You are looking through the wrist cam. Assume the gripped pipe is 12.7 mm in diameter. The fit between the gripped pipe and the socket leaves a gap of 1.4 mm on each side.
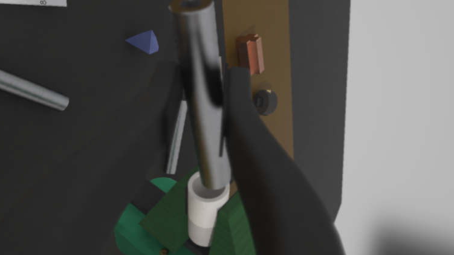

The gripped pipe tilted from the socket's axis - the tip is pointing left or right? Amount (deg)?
7 degrees right
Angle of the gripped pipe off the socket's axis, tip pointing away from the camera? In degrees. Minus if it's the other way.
3
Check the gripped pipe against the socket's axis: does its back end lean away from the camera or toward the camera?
toward
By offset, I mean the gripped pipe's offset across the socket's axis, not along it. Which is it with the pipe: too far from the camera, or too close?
Too close to the camera, 9 mm.
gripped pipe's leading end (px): (215, 176)
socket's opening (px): (208, 184)
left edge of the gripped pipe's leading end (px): (200, 177)
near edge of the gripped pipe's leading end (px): (215, 189)
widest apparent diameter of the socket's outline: 34 px
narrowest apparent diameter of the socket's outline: 27 px
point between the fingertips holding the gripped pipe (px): (203, 78)
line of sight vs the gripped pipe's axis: 39 degrees
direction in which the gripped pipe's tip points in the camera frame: [0.04, 0.79, 0.61]
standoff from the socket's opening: 16 mm
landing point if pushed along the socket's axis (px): (214, 200)
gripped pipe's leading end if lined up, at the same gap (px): (210, 161)
